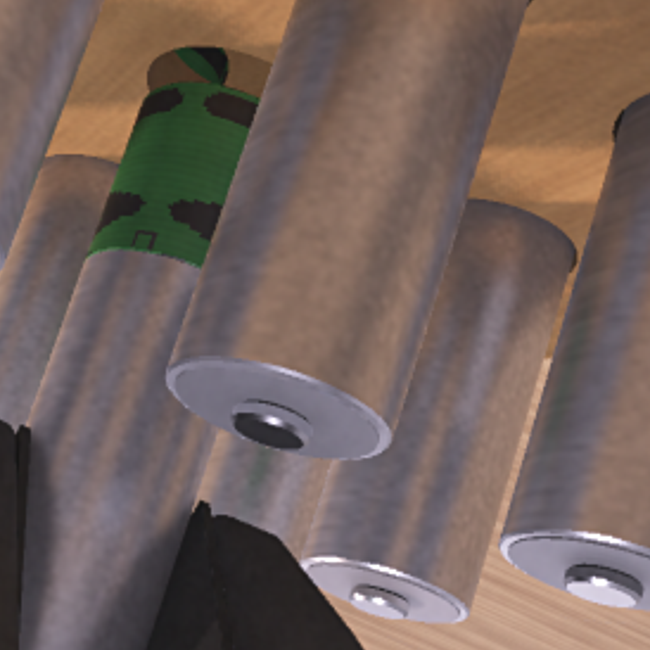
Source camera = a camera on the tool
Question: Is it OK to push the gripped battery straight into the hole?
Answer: Yes. It's lined up and straight, so push it straight in.
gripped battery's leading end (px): [225, 129]
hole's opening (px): [234, 102]
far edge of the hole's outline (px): [219, 144]
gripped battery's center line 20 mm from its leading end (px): [148, 351]
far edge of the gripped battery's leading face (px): [212, 167]
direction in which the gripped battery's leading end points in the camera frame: [0.33, -0.92, 0.20]
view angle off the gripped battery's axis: 62°
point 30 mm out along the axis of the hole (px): [116, 435]
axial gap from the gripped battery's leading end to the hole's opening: 2.7 mm
